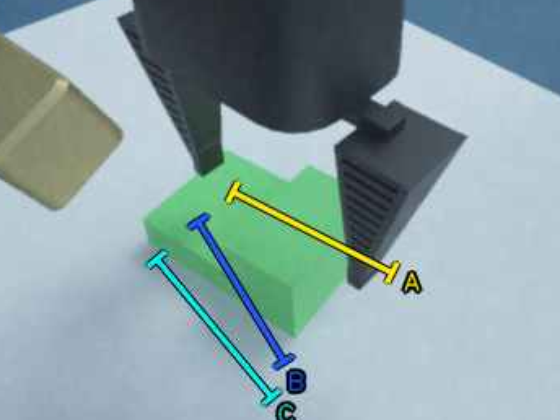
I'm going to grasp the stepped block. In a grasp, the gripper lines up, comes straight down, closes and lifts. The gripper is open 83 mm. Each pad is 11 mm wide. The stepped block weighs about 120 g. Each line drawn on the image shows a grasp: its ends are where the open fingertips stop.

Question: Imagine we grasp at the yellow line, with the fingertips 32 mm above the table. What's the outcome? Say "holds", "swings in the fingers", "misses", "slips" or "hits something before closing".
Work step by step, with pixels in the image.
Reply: Open fingertips: (233, 192) and (392, 272)
Way in: clear.
The fingers overlap it by 4 mm from their tips.
Width at the pads: 35 mm
Once gripped, the pads press on it head-on.
Weight: about 120 g
Center of mass: (269, 233), 19 mm horizontally from the middle of where it's gripped
The pads can hold that.
Answer: holds
